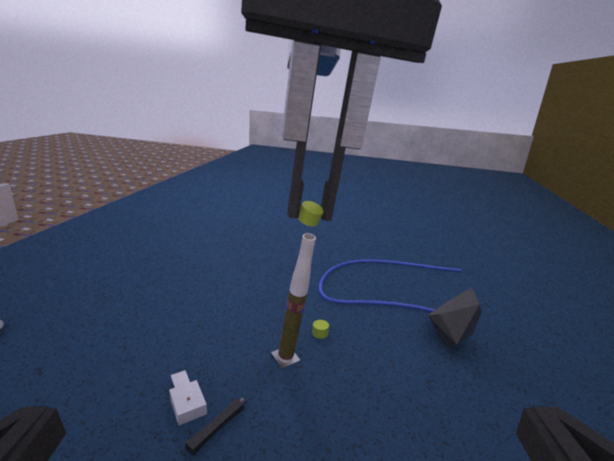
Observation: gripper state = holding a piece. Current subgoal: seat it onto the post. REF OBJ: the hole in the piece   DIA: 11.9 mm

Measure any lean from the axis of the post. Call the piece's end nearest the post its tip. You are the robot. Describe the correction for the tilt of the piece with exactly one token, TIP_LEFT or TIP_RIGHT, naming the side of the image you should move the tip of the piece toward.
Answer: TIP_RIGHT
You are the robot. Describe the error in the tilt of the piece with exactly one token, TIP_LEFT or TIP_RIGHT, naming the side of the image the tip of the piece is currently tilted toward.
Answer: TIP_LEFT
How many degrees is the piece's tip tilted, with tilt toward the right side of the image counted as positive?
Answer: -11°
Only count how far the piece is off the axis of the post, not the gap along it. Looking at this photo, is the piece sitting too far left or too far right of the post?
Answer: It's sitting too far left.
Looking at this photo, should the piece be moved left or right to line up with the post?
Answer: It should be moved right.
